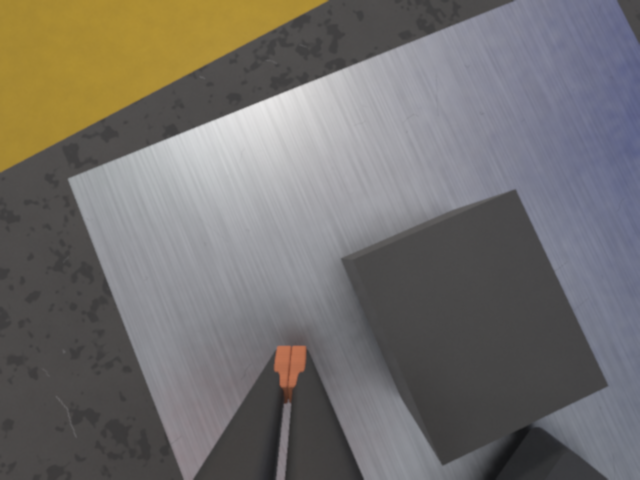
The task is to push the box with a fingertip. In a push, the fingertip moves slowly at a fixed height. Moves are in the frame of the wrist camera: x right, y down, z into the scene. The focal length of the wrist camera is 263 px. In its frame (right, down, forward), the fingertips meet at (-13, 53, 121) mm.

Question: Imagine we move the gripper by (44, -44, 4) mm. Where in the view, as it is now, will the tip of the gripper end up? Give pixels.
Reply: (386, 257)

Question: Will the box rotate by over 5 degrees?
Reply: Yes

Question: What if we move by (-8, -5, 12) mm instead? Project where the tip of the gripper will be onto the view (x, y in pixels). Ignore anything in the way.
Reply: (278, 333)
